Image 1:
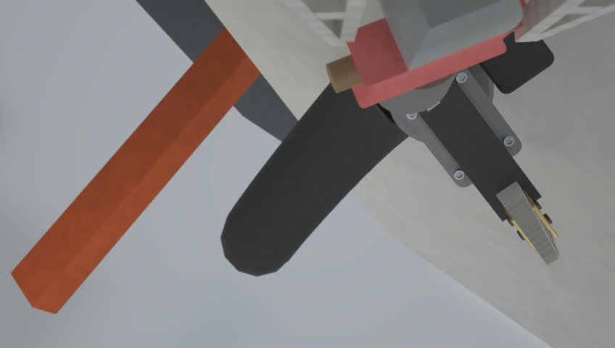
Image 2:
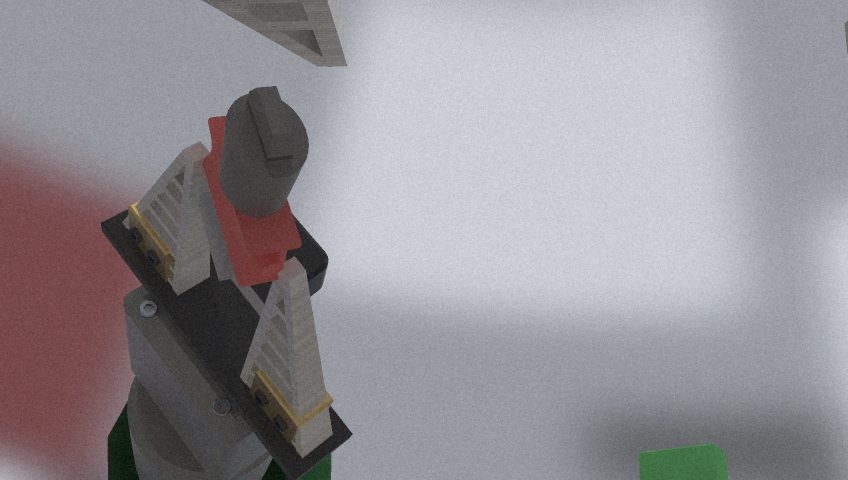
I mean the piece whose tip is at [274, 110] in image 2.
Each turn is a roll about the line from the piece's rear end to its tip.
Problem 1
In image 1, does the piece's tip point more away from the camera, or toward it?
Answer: Away
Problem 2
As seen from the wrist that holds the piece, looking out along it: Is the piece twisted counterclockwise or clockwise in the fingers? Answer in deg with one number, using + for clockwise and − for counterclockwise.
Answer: -20
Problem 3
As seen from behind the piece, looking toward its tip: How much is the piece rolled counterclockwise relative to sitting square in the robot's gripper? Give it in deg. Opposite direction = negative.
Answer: +20
